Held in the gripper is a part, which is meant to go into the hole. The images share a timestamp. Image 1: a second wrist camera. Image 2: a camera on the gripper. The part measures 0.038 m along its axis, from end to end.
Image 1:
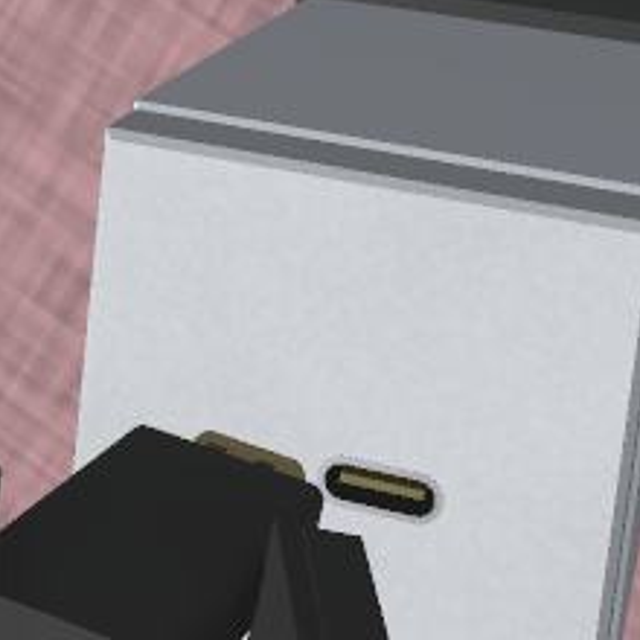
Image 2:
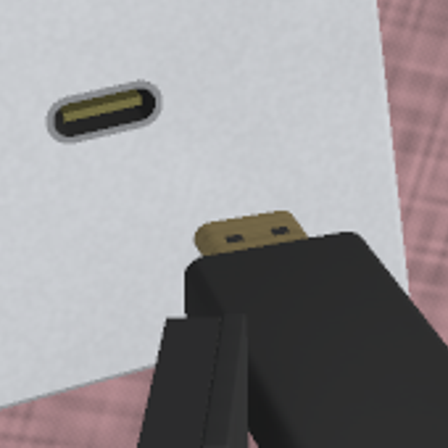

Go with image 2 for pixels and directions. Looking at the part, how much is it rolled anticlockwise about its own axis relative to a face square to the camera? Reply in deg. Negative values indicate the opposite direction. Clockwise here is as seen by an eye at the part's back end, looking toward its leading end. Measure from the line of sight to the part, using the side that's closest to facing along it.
-29.6

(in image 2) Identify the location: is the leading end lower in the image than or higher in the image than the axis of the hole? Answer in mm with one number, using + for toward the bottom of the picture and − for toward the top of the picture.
5.4

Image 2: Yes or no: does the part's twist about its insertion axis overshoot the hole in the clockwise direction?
Yes

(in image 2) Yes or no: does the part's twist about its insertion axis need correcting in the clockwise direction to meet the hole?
No

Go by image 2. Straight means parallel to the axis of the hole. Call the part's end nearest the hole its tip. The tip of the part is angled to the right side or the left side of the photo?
It is angled to the left side.

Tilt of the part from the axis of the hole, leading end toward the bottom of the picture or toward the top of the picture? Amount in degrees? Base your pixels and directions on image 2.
up, 4.9°
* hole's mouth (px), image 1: (379, 489)
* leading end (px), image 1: (250, 460)
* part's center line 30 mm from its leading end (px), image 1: (107, 600)
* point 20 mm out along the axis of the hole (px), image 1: (322, 598)
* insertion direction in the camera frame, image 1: [0.33, -0.11, 0.94]
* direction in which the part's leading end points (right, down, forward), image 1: [0.35, -0.02, 0.94]
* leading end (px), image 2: (243, 229)
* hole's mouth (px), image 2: (104, 112)
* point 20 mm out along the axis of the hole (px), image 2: (160, 202)
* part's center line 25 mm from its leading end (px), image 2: (361, 406)
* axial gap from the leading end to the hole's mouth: 14.8 mm
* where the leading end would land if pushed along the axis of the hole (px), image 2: (196, 161)
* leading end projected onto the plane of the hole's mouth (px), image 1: (298, 393)

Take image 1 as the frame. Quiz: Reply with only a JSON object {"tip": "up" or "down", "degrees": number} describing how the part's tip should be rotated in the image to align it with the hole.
{"tip": "up", "degrees": 5.2}

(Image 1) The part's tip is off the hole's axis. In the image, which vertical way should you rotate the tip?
Up
